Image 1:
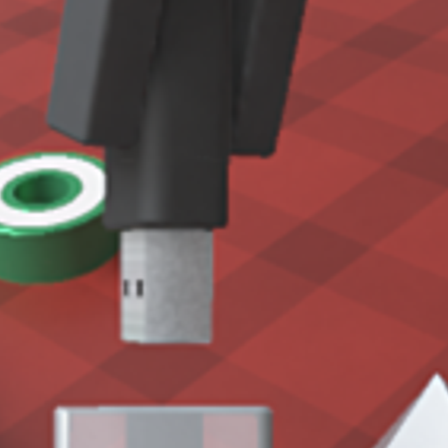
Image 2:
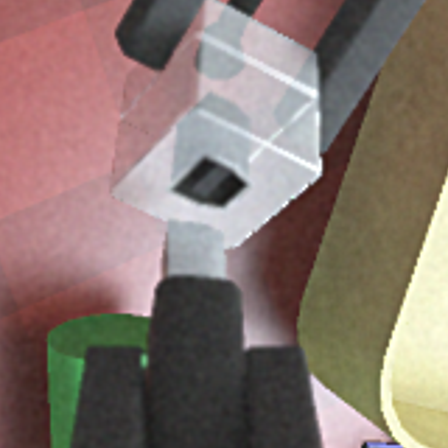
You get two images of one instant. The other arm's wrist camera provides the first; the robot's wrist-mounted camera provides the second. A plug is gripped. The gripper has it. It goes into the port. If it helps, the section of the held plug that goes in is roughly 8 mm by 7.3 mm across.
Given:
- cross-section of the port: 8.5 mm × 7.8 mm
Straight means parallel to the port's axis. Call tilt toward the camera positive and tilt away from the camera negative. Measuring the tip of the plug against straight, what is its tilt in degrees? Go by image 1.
-9°

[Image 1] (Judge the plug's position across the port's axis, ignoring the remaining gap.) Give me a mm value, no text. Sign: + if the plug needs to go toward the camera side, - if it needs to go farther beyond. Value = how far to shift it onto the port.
3.7
